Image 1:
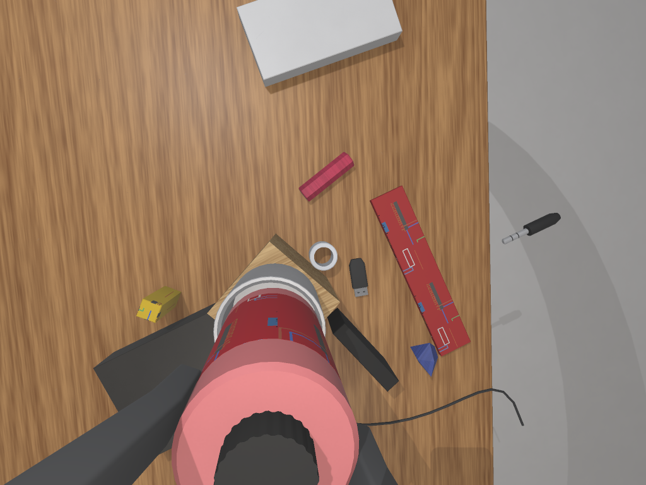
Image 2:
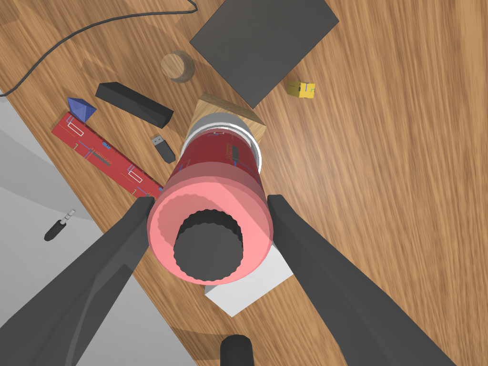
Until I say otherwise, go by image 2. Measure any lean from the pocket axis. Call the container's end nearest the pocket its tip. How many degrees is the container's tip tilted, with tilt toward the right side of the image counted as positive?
2°
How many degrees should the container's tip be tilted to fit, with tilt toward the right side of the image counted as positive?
-2°
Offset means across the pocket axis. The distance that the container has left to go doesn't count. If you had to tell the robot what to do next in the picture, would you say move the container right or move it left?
I'd say move it right.
